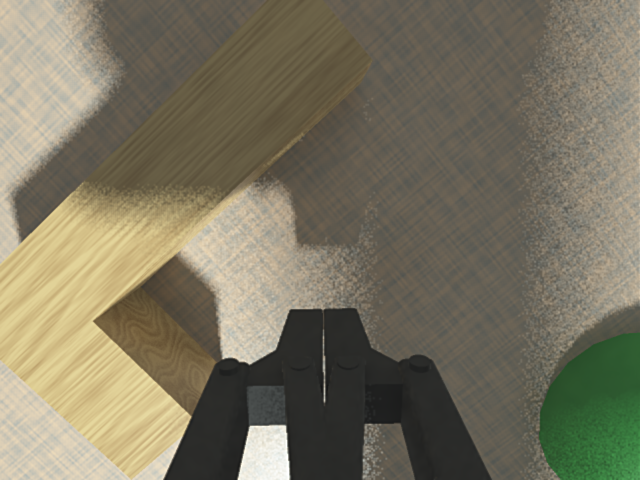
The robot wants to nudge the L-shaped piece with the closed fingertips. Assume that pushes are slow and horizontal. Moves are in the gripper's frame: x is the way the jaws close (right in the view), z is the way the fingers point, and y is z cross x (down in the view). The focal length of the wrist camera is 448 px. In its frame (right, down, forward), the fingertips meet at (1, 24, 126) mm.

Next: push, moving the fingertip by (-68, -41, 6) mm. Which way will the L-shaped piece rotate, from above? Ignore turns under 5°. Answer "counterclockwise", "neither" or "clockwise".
counterclockwise

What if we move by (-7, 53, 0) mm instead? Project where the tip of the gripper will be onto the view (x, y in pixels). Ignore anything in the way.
(303, 472)

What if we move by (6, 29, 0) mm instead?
(344, 409)

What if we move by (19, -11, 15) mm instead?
(383, 267)
